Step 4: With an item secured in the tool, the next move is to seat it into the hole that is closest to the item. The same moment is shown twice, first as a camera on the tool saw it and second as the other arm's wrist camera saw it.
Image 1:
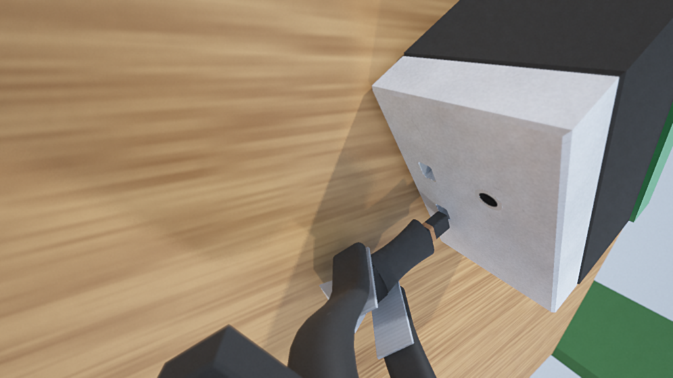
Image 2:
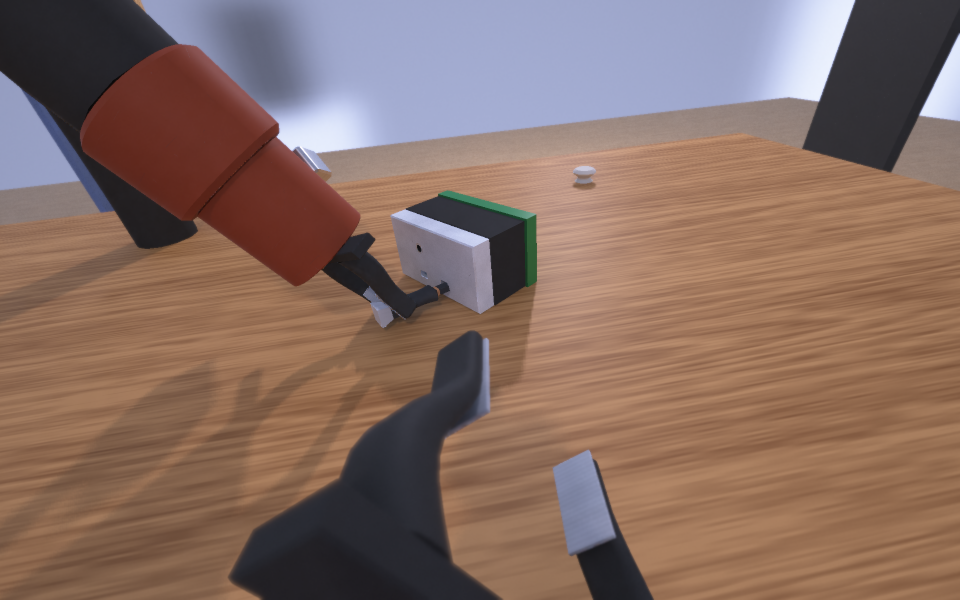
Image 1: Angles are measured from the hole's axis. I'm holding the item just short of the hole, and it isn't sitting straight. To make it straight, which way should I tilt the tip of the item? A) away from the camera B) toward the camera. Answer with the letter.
B
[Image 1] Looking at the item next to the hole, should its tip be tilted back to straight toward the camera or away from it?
Its tip should be tilted back toward the camera.
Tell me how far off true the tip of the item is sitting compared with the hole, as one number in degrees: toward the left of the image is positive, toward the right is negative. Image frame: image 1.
-7°
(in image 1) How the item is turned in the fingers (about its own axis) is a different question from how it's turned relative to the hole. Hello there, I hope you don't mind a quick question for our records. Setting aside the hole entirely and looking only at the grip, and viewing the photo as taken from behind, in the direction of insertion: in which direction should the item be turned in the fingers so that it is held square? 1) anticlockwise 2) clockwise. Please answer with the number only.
1
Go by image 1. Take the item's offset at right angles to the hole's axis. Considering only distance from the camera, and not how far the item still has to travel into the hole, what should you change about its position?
Move it closer to the camera
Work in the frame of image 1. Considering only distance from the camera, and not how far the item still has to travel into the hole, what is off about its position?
It is too far from the camera
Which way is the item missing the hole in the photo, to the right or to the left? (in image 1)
It's missing it to the right.
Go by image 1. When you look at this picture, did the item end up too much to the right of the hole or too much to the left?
right
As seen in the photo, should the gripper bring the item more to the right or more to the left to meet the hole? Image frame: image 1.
It should bring it more to the left.
